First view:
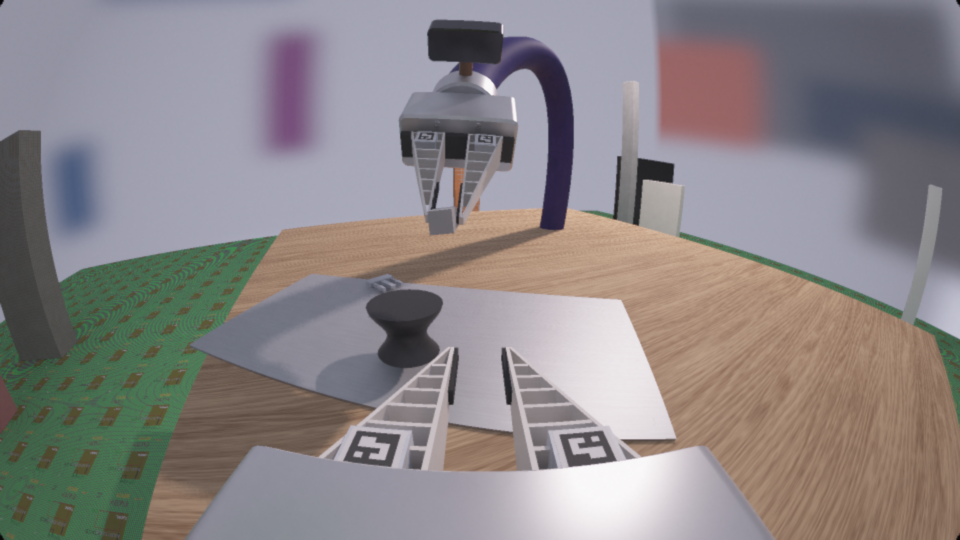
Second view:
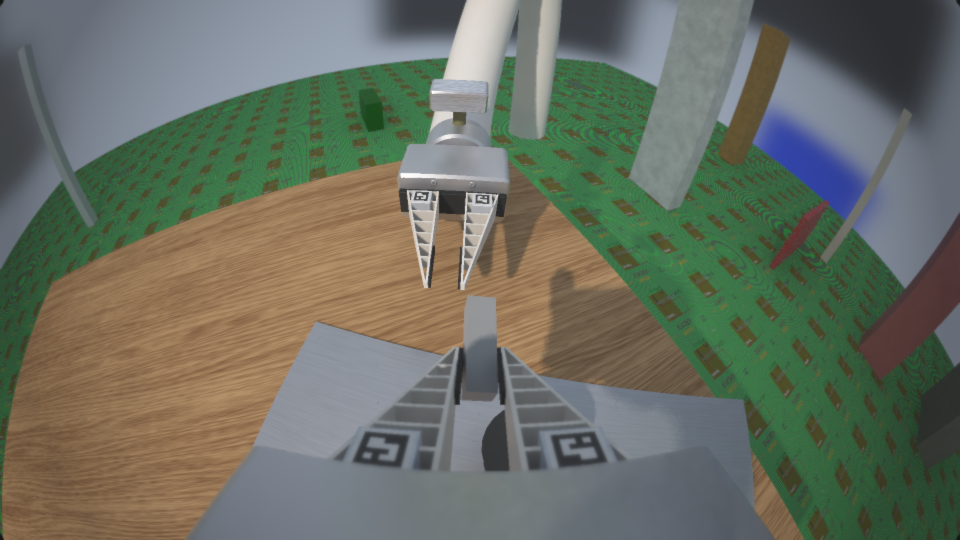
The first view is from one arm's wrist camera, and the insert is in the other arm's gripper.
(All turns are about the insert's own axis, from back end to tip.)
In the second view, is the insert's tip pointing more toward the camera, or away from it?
away
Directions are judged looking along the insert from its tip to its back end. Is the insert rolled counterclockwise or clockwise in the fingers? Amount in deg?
counterclockwise, 9°
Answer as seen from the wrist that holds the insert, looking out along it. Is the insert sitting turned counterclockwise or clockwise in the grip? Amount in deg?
clockwise, 9°
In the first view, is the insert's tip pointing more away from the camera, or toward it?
toward
